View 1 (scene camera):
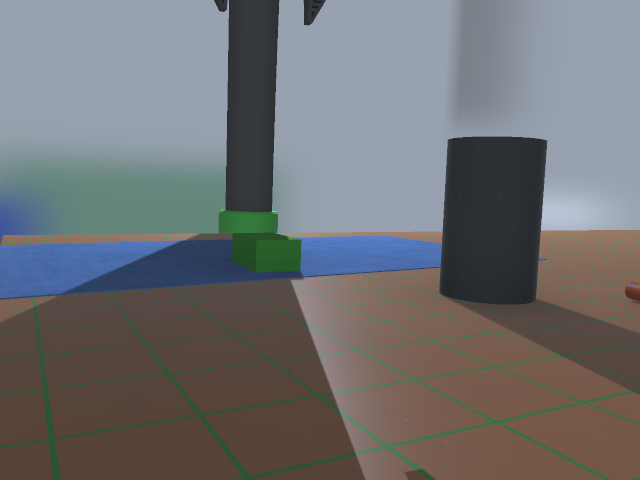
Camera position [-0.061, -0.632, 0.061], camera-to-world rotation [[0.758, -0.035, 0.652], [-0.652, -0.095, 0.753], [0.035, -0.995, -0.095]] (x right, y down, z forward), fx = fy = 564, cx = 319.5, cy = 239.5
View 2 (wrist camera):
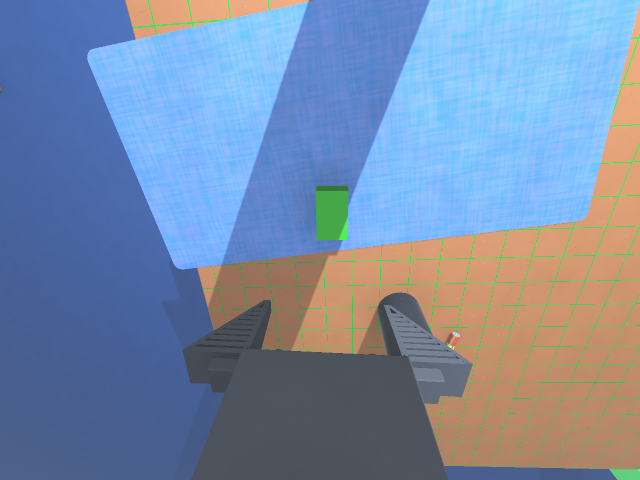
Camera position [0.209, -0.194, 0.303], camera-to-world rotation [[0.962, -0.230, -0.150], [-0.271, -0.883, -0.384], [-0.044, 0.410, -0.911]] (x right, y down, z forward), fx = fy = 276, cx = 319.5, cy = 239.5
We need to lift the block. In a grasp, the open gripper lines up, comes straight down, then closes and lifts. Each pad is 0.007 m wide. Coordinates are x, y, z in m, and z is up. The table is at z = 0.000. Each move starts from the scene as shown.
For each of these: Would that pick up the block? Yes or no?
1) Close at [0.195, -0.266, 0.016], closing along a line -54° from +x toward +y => No
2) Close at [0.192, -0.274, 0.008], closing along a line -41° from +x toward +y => Yes
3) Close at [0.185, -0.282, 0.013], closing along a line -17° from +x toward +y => Yes
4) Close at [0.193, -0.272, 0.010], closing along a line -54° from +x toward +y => No
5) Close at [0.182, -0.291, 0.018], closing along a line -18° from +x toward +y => Yes
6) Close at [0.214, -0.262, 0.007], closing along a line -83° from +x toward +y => No
